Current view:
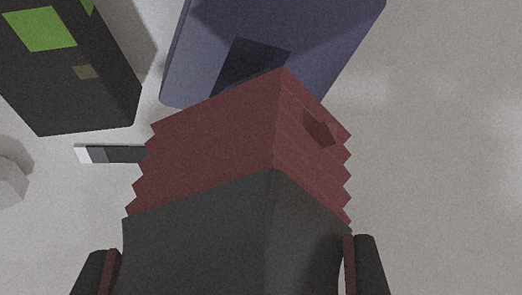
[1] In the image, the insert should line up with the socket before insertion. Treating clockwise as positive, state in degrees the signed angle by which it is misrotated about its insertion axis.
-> +33°
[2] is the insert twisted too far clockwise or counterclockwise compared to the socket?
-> clockwise
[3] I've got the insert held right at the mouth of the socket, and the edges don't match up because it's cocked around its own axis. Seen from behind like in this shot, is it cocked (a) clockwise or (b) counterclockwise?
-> a
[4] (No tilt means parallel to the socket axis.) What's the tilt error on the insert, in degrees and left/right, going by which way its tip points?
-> 4° right
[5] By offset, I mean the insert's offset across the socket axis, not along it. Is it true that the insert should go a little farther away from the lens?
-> Yes
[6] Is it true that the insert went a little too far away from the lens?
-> No
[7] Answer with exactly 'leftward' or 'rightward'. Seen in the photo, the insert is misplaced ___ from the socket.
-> rightward
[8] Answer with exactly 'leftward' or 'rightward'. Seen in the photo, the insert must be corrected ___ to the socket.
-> leftward
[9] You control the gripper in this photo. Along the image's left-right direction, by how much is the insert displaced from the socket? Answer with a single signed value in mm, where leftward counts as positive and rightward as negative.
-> -2 mm
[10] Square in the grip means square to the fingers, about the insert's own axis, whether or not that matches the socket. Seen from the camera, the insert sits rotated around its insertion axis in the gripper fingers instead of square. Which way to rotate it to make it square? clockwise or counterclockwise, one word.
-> clockwise
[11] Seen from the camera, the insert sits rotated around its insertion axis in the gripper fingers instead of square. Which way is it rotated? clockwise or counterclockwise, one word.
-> counterclockwise
